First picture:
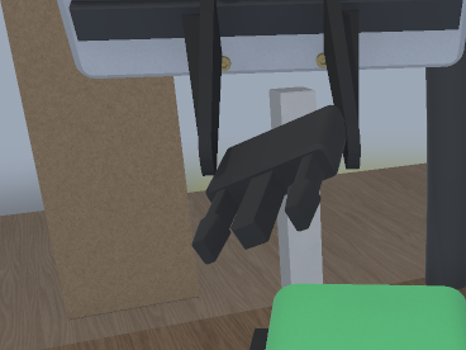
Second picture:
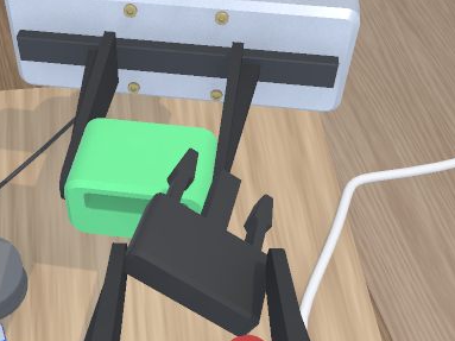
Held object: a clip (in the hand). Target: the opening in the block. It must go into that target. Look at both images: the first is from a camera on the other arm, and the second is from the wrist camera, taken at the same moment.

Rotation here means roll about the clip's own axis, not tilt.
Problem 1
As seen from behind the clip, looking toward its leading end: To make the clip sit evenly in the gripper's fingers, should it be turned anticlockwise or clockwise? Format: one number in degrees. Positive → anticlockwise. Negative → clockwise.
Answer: +27
